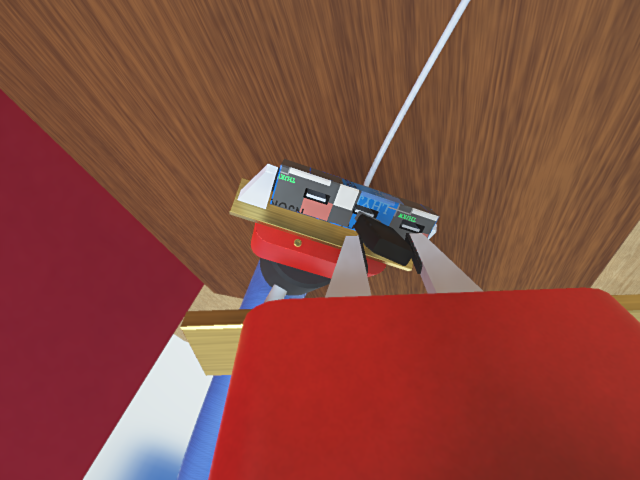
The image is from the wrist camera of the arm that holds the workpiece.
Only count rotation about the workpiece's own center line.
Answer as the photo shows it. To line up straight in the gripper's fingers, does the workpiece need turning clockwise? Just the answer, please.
No

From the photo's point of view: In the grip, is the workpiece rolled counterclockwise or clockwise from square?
Clockwise

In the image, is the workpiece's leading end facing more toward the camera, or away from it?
Away

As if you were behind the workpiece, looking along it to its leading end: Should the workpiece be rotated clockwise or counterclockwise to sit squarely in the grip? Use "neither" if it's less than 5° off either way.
Counterclockwise
